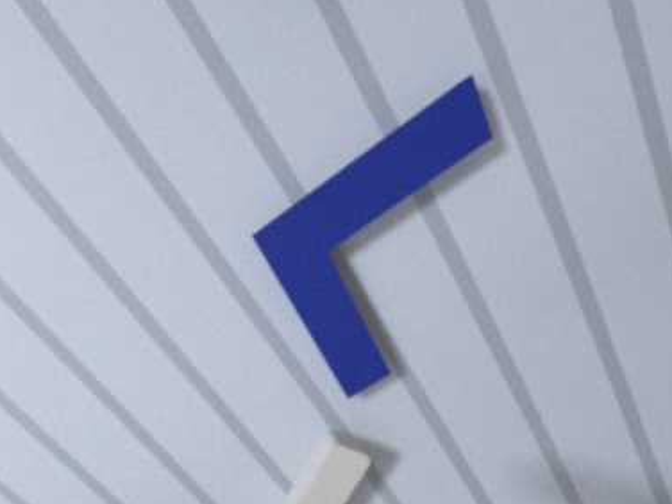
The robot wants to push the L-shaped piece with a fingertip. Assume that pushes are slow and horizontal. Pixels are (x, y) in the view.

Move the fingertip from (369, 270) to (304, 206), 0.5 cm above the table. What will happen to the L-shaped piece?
It slides along with almost no turn.
